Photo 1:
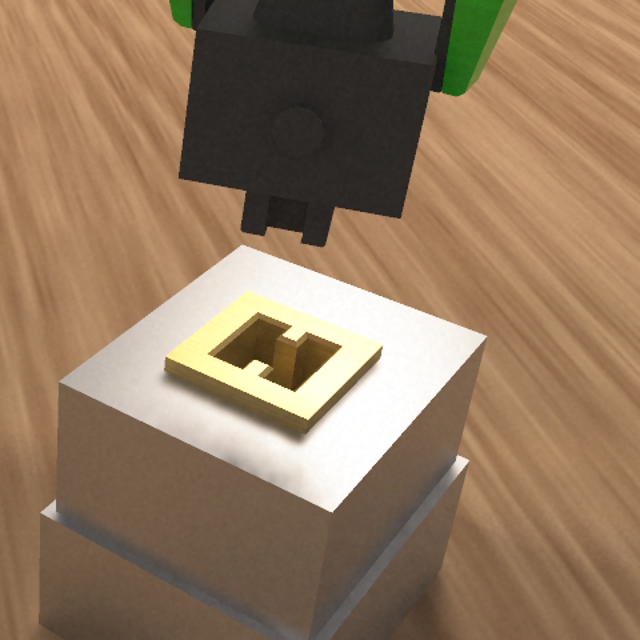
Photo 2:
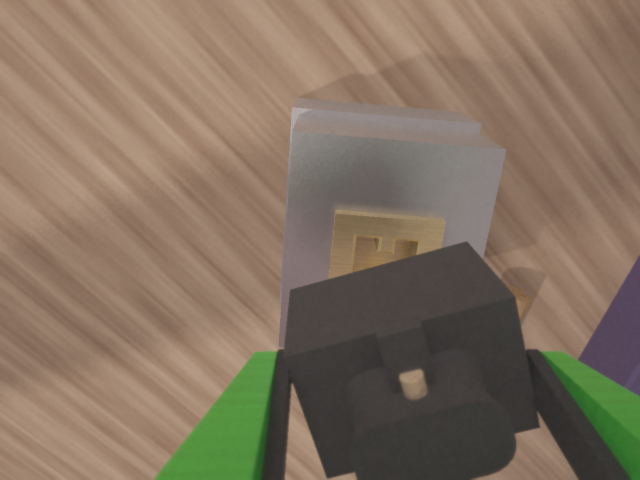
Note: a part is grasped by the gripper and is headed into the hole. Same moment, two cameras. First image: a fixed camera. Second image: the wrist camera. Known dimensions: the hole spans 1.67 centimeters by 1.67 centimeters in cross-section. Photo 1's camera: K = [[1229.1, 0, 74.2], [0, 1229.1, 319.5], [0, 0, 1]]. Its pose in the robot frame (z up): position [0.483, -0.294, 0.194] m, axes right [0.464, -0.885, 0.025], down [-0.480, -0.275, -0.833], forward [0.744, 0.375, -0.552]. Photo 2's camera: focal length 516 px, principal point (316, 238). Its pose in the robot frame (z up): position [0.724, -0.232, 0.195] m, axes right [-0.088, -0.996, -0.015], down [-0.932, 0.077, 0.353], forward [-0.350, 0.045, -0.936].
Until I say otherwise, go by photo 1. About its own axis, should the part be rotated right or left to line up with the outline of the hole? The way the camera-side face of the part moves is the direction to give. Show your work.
Across its tip, its midline runs from (248, 214) to (327, 229)
Matched to the hole, that would run from (253, 209) to (323, 235)
So it's rolled about 21° right
Final answer: Left
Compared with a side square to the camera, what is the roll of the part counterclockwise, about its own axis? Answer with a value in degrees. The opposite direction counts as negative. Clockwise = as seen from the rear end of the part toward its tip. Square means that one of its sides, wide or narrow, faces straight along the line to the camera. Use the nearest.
-3
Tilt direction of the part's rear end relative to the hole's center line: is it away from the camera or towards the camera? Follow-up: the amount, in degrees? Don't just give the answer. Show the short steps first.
If it were straight, the part would be seen about 62° from end-on
It's seen about 63° from end-on
Its rear end leans 63 - 62 = 1° away from the camera, so its tip points towards the camera
Final answer: Away, 1°
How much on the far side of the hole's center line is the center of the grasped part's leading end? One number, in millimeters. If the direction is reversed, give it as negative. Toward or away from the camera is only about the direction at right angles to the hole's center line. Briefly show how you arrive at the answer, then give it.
Photo 1: tip at (287, 222), hole at (275, 350)
Photo 2: tip at (385, 297), hole at (383, 268)
Let g be the gap along the axis, d the offset away from photo 1's camera, and s the offset to the right in photo 1
s ≈ -1.0 mm
In photo 1 it looks 22.6 mm out along the axis: 0.83 g + 0.56 d = 22.6
In photo 2 it looks 6.4 mm out along the axis: 0.42 g - 0.9 d - 0.07 s = 6.4
Solving: g = 24.3 mm, d = 4.3 mm
Final answer: 4.3
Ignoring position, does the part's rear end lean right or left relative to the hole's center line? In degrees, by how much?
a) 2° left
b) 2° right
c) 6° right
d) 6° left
b
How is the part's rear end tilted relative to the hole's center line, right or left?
Right
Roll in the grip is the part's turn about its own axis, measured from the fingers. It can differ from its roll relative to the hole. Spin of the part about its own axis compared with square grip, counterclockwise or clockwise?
Counterclockwise
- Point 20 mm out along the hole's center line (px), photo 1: (288, 256)
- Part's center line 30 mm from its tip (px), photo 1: (316, 59)
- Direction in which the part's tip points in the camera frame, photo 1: [-0.06, 0.84, 0.53]
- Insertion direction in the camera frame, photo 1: [-0.02, 0.83, 0.55]
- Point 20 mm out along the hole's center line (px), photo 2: (392, 303)
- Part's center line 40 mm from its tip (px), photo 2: (419, 408)
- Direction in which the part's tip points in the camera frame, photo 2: [-0.01, -0.32, 0.95]
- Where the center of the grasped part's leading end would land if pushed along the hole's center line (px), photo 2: (375, 256)
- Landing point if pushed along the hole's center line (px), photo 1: (272, 336)
